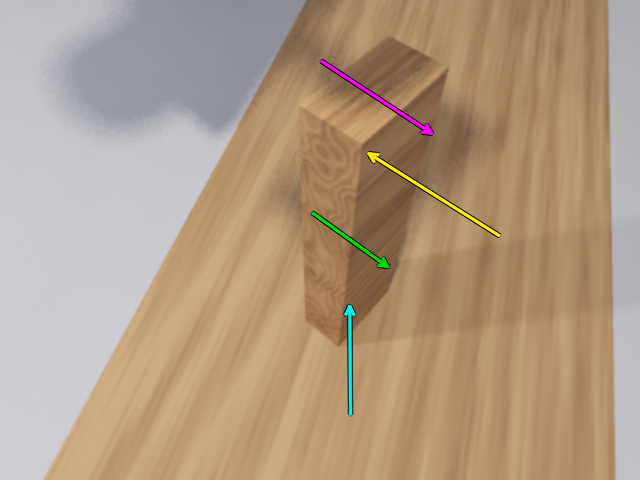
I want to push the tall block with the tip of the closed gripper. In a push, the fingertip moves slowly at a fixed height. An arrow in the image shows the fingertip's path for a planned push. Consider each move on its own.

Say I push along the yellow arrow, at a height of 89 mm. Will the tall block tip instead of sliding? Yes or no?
Yes

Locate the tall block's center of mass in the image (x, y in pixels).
[357, 228]

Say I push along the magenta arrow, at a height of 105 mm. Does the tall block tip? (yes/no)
yes
